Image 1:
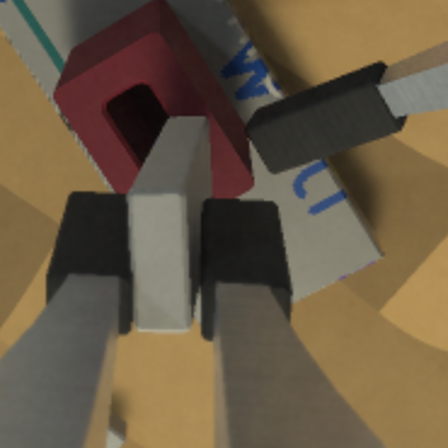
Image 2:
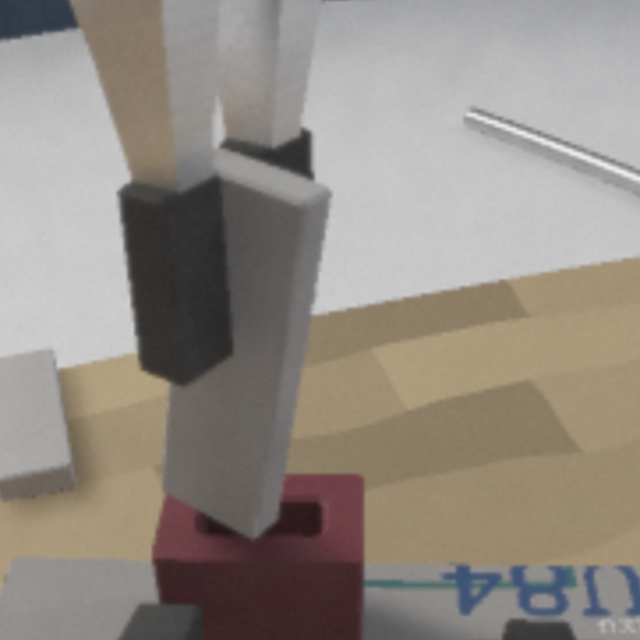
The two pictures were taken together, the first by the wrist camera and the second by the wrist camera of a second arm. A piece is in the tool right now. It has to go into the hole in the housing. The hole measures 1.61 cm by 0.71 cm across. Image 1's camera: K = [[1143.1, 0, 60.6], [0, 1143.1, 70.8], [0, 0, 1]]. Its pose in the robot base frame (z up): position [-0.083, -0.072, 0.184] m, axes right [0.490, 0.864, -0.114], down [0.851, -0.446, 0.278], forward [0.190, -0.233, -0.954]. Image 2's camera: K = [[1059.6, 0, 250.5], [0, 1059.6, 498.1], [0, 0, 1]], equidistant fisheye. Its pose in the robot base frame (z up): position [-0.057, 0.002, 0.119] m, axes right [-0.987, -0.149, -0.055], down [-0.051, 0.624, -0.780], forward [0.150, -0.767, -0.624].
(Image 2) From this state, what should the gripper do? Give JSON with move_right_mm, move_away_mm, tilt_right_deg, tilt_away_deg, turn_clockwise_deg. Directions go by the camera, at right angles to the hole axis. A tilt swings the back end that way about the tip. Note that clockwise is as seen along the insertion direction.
{"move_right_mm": 5.4, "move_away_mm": 2.2, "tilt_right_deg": -9, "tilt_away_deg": 3, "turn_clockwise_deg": -29}
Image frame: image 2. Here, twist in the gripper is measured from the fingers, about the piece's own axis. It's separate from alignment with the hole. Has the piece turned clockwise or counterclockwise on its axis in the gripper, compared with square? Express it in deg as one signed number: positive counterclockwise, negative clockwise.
5
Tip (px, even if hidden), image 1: [190, 168]
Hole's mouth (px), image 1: [153, 139]
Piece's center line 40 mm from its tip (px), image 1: [163, 247]
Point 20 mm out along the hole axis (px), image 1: [147, 193]
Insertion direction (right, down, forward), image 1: [0.11, -0.28, 0.95]
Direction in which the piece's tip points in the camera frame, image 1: [0.18, -0.12, 0.98]
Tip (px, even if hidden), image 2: [218, 505]
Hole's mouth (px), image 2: [261, 514]
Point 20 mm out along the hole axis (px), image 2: [253, 385]
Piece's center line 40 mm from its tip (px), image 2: [253, 218]
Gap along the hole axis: 4 mm
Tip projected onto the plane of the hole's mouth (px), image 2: [220, 529]
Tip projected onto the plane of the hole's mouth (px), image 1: [190, 158]
